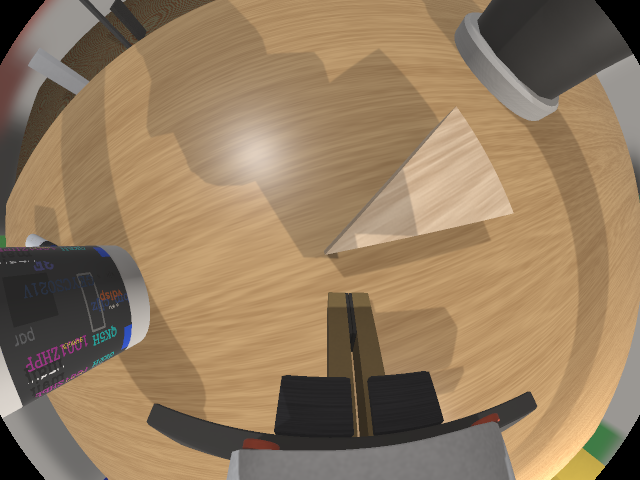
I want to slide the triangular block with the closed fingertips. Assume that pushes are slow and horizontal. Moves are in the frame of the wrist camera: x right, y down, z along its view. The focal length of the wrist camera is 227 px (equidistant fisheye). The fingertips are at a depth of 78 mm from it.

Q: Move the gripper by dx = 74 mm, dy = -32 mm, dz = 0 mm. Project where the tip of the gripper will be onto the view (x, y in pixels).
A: [505, 219]

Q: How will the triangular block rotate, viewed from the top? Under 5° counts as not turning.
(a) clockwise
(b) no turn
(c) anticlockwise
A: b

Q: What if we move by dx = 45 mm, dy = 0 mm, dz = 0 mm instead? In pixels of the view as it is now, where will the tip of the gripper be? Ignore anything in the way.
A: [456, 295]

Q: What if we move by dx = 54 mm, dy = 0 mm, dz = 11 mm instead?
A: [458, 288]

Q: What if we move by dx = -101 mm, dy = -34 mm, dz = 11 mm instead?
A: [138, 217]
